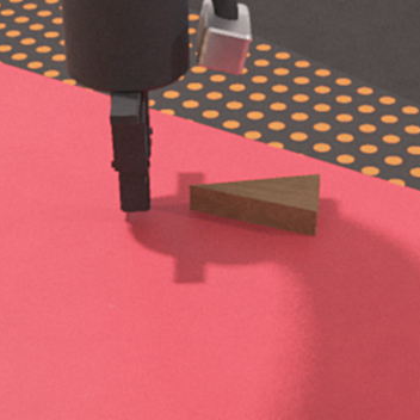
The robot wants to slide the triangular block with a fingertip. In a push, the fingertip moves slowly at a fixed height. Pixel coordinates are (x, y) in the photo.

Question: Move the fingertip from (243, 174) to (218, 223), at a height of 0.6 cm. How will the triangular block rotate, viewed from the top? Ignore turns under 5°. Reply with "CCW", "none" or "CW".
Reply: CCW
